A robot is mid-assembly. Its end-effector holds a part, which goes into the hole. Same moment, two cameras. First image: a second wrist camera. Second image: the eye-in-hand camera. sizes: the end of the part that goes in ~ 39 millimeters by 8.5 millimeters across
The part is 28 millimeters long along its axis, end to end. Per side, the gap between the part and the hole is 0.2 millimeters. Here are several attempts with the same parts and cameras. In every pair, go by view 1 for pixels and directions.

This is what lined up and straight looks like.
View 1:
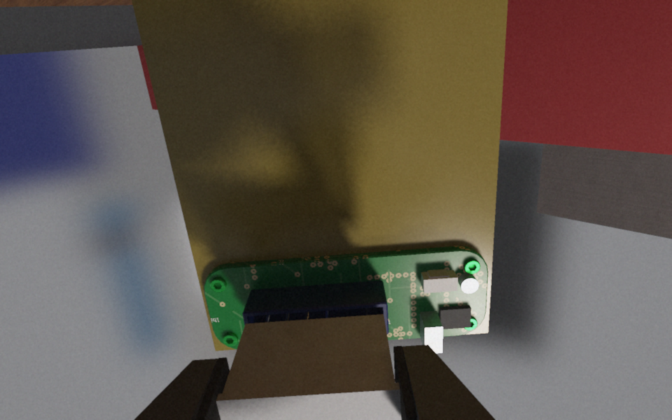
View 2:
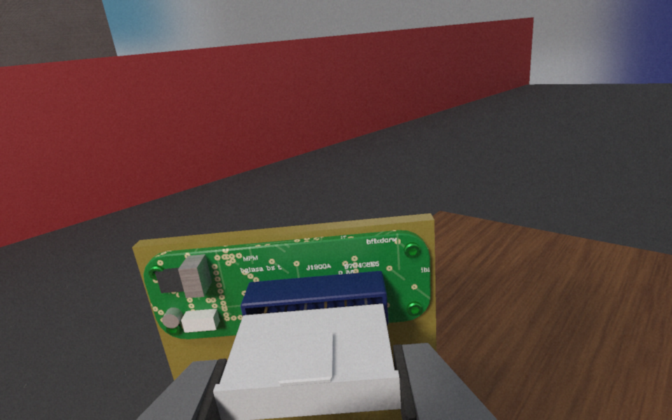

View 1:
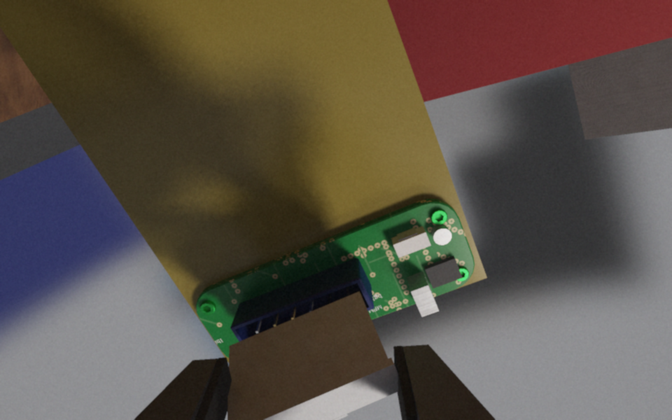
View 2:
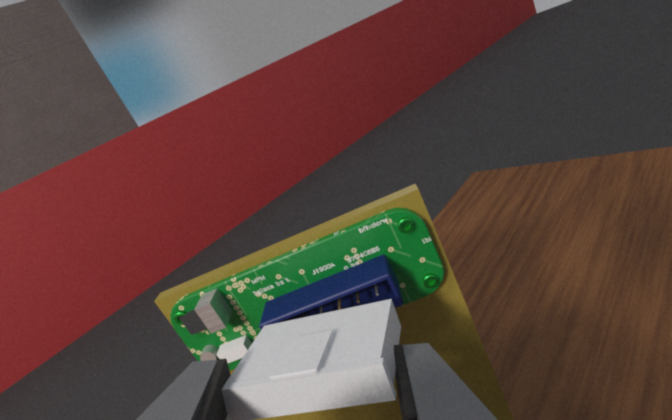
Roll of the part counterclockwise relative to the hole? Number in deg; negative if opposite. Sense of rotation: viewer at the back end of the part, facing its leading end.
-4

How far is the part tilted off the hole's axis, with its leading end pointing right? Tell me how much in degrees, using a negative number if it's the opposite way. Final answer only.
-13

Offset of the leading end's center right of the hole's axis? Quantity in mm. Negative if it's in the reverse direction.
0.0
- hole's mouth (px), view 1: x=301, y=318
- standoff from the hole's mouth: 4.5 mm

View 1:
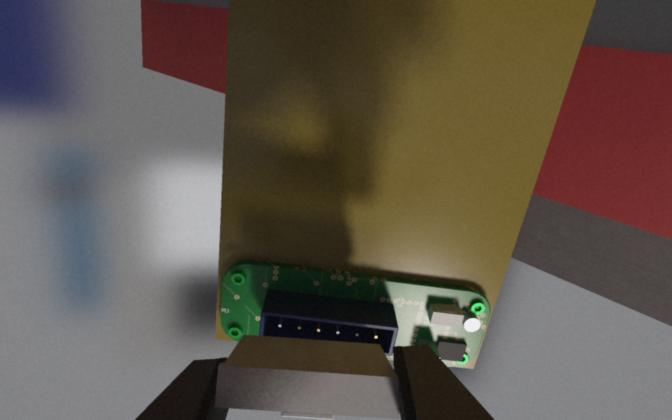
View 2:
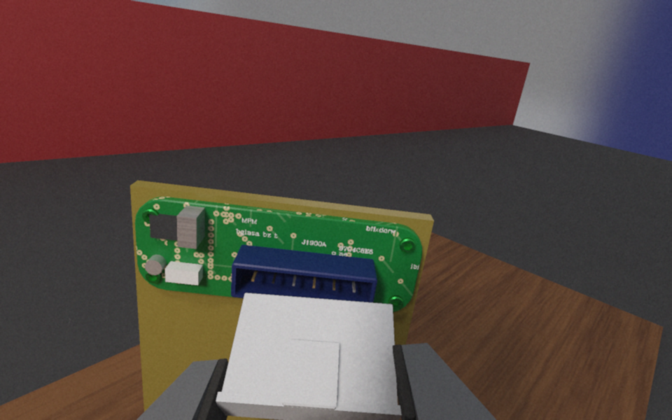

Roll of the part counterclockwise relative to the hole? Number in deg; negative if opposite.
3

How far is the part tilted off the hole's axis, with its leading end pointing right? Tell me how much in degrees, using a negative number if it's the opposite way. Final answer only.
-2

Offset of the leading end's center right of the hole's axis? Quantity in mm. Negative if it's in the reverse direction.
-4.7
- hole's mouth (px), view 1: x=328, y=334
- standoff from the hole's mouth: 8.8 mm

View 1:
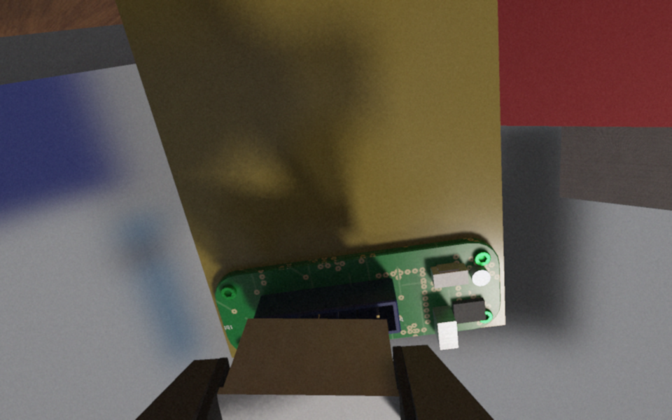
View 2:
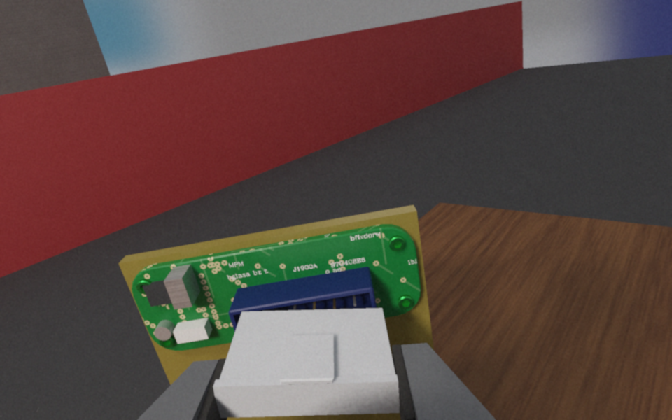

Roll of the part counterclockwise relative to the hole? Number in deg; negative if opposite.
-9

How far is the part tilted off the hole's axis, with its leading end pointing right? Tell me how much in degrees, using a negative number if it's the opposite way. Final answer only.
0

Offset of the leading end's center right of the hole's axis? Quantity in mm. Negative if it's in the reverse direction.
-2.7
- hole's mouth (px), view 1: x=327, y=326
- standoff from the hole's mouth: 2.3 mm

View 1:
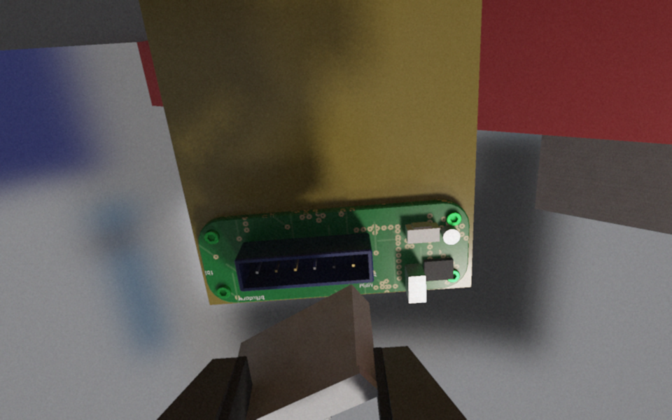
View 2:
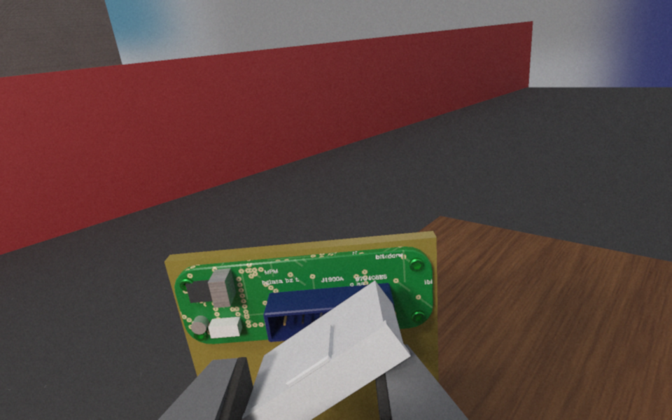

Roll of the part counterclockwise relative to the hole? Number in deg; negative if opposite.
30

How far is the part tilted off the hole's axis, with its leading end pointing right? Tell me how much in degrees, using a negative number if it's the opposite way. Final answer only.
-2

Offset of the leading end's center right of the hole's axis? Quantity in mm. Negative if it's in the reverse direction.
1.5
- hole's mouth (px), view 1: x=304, y=271
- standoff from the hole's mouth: 14.0 mm

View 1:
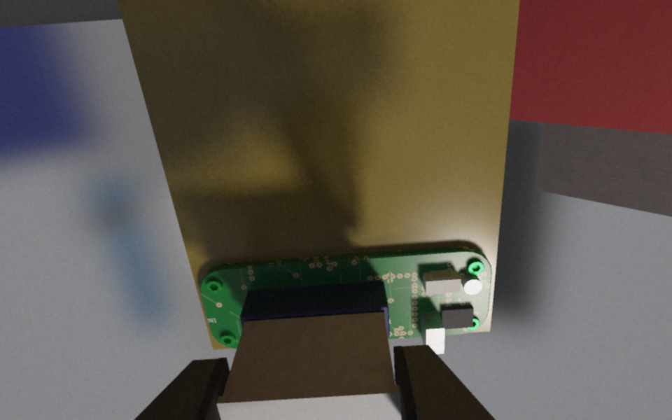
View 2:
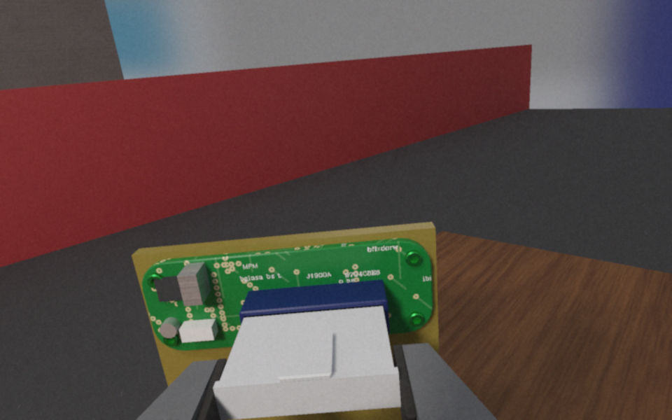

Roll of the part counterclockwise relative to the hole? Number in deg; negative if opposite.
0

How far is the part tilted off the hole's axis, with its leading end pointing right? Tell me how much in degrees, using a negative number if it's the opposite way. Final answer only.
0

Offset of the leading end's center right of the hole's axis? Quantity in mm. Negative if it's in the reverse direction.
0.0
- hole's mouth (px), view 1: x=315, y=327
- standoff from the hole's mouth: 0.2 mm
